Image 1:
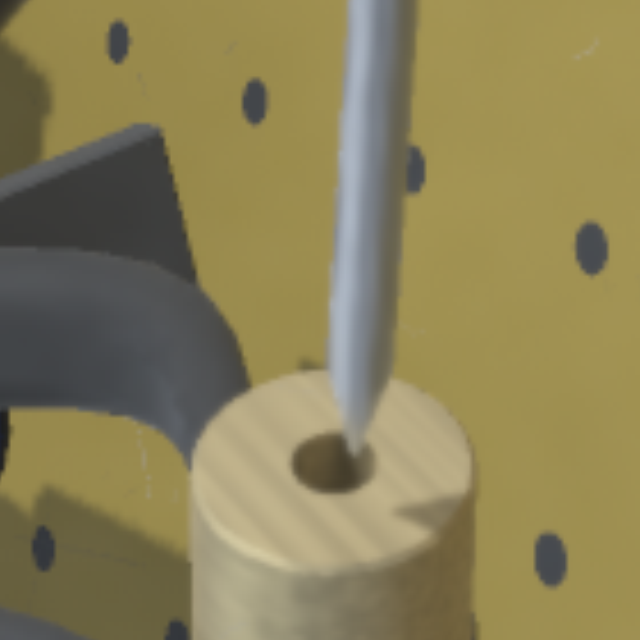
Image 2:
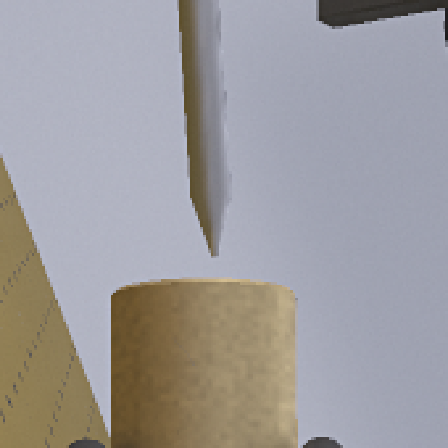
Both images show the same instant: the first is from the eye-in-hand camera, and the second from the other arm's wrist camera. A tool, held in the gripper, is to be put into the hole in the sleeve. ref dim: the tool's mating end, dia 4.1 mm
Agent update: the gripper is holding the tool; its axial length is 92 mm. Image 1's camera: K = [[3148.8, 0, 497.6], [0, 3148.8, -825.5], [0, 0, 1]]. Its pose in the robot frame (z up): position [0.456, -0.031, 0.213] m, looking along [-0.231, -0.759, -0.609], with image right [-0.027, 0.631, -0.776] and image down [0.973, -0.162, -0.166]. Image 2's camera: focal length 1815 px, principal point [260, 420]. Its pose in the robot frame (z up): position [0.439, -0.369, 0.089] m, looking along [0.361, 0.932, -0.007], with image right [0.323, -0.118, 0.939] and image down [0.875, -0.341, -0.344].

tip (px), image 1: [354, 451]
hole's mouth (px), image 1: [334, 463]
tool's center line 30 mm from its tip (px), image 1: [382, 19]
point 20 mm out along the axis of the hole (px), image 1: [338, 195]
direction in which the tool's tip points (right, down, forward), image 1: [-0.07, 0.96, 0.29]
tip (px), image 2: [214, 256]
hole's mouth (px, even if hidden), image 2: [203, 292]
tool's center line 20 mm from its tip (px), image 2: [202, 59]
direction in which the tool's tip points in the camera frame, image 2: [0.07, 1.00, -0.07]
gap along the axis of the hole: 4.2 mm
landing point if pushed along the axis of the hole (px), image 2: [215, 298]
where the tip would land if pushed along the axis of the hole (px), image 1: [353, 506]
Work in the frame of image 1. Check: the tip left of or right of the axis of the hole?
right
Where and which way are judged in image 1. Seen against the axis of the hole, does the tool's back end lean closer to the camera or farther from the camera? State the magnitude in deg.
farther, 2°
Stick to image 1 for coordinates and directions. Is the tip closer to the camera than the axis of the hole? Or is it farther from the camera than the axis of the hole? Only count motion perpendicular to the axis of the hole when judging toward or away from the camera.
closer
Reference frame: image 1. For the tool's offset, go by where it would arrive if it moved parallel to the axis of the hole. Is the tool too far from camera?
No
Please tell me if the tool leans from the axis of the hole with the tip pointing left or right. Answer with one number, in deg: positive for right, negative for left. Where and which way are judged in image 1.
-2
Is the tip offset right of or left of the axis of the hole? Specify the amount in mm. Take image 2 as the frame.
right, 1.1 mm
